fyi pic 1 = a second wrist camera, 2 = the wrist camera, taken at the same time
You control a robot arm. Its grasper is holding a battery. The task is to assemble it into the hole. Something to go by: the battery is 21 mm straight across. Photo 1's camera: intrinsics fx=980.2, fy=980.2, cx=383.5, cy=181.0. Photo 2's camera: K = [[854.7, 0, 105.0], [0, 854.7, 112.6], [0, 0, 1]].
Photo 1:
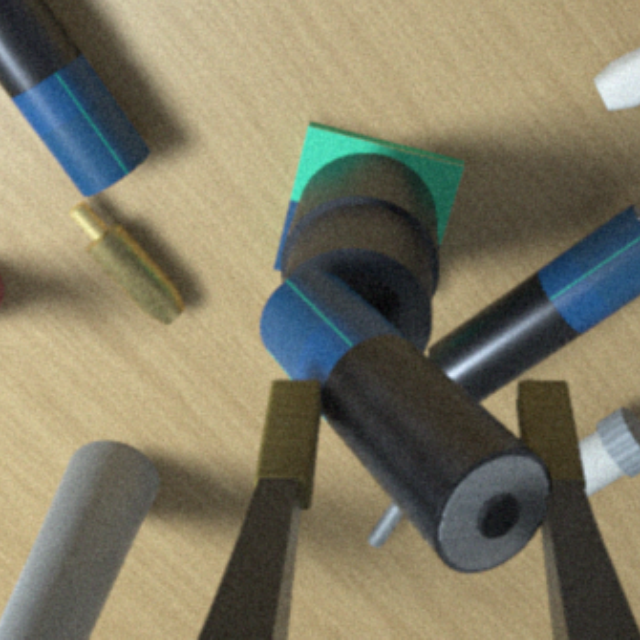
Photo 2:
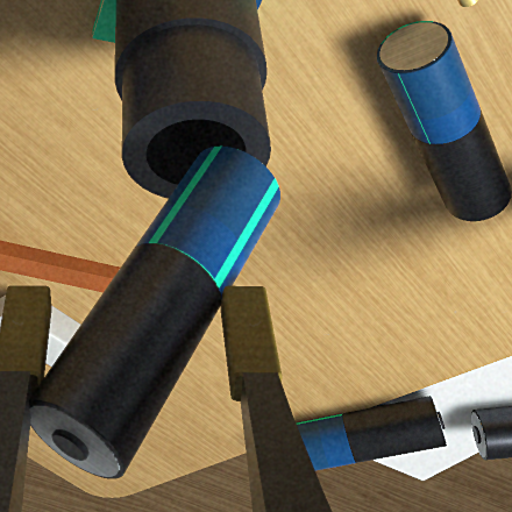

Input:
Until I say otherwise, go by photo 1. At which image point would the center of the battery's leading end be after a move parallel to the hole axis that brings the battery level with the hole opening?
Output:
(309, 306)
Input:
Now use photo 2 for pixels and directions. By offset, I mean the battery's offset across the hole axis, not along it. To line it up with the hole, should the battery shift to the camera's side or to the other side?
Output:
the camera's side
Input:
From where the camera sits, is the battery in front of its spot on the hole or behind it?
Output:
behind
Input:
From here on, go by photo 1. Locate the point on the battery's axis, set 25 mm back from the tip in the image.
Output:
(360, 372)
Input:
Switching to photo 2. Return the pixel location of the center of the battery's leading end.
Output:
(237, 181)
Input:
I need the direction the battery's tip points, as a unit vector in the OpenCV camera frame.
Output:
[0.51, -0.61, 0.61]
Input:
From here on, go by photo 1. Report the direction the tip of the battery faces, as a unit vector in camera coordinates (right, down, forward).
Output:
[-0.46, -0.30, 0.83]
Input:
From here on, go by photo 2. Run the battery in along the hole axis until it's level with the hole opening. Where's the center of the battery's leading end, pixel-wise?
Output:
(235, 164)
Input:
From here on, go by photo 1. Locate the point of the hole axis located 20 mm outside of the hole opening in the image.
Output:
(347, 369)
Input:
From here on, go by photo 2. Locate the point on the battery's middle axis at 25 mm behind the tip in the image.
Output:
(187, 259)
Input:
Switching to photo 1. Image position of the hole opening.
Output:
(353, 321)
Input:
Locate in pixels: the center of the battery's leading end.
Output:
(306, 317)
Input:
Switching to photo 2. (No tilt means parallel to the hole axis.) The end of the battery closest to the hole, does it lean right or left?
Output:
It leans right.
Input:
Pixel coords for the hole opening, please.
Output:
(195, 154)
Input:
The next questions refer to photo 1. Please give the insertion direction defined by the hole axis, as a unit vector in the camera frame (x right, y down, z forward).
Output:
[0.03, -0.33, 0.94]
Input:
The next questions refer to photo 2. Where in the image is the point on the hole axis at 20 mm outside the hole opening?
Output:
(201, 224)
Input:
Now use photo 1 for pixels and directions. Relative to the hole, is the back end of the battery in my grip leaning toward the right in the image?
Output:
Yes
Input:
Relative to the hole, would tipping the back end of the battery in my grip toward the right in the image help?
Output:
No
